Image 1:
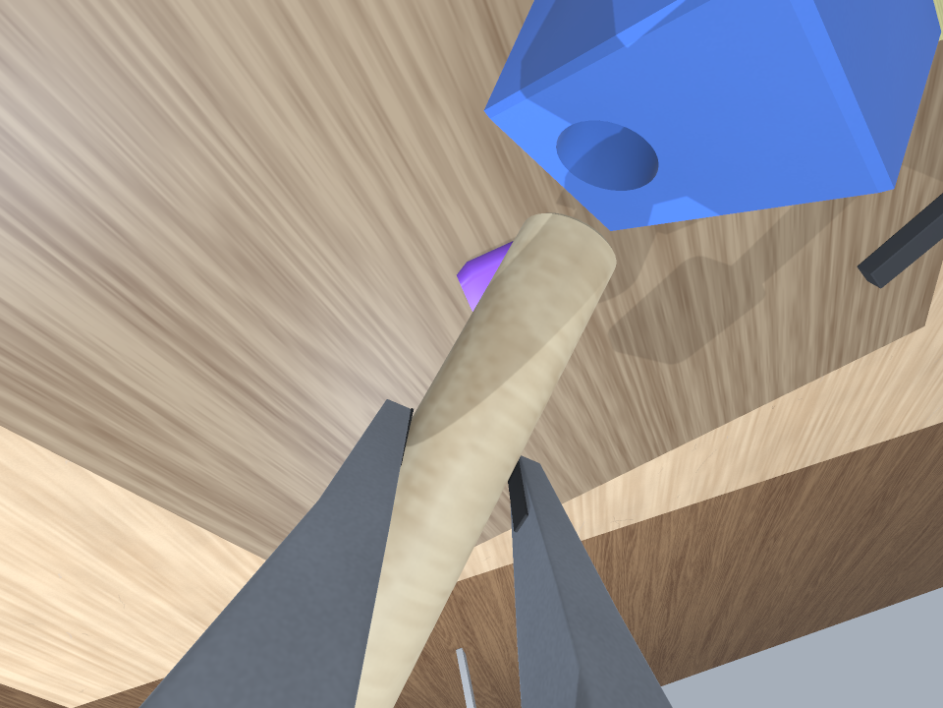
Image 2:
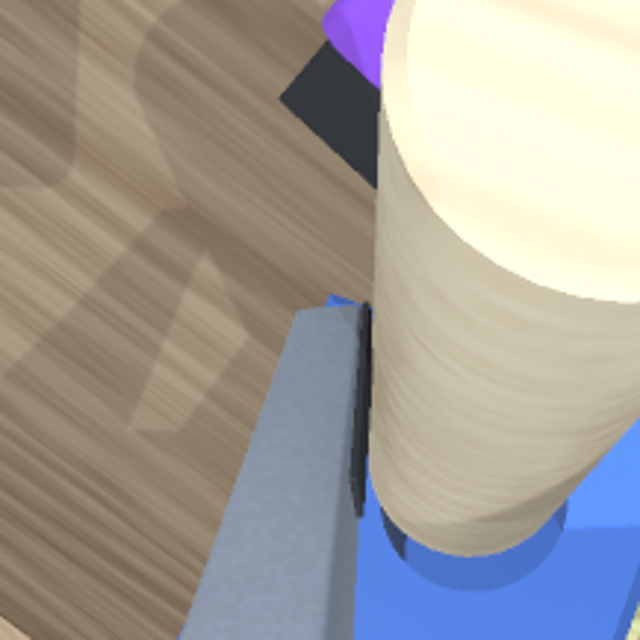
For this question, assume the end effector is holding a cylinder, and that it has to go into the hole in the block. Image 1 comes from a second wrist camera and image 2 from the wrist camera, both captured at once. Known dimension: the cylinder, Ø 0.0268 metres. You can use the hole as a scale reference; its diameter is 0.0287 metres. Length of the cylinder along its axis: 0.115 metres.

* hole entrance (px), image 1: (605, 158)
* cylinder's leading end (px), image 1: (569, 244)
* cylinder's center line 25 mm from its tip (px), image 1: (527, 322)
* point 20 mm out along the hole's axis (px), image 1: (579, 222)
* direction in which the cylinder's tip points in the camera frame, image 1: [0.48, -0.85, 0.23]
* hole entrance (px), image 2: (473, 497)
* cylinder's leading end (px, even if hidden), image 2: (467, 457)
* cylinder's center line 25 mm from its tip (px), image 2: (484, 417)
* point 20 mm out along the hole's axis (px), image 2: (467, 465)
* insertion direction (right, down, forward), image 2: [0.08, 0.32, 0.94]
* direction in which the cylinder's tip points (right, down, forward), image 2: [-0.04, 0.26, 0.96]
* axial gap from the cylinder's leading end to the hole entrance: 27 mm
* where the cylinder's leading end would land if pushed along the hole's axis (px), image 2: (476, 502)
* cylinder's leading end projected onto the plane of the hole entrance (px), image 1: (605, 156)

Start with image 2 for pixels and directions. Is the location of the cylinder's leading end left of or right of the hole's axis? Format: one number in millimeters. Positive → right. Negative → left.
0

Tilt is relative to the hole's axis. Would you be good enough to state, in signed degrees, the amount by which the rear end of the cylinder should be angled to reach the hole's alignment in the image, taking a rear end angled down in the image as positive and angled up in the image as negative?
-4°

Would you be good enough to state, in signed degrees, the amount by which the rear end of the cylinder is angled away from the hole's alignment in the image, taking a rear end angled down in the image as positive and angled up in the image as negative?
+4°

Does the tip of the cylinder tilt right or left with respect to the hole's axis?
left

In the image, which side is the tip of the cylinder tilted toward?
Left
